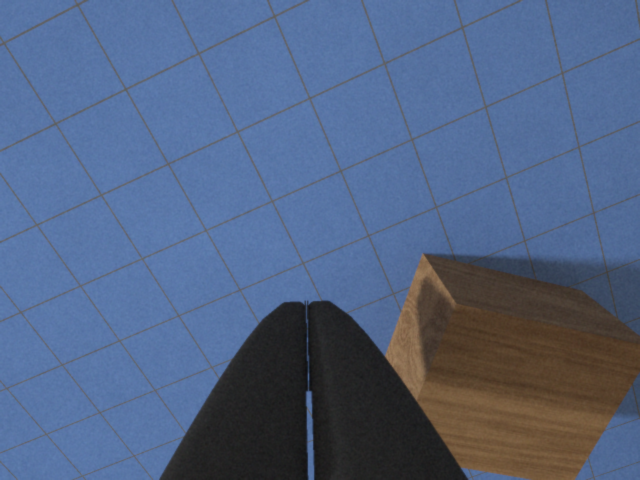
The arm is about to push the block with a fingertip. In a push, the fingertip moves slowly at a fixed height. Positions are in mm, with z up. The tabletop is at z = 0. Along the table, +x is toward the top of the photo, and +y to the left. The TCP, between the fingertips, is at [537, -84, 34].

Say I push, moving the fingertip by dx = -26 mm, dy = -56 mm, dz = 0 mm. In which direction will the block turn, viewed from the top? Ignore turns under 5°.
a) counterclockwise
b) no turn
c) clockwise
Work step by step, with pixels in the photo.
The push goes from [306, 312] to [465, 372].
In the photo, it goes mostly right.
The center of mass is at [494, 366]. Projected to the push's height, it's at [509, 389].
The push's line passes through the center of mass.
Pushing right, through the center of mass, slides it with almost no turn.
Answer: b
